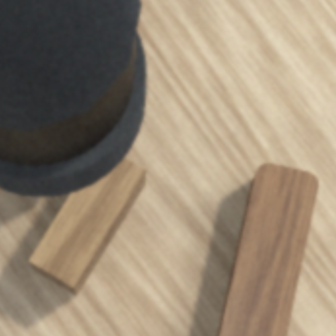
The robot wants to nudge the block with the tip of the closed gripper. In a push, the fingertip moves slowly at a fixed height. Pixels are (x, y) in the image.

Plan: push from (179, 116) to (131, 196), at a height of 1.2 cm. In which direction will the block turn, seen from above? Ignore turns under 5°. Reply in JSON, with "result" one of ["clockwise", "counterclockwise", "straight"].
{"result": "clockwise"}
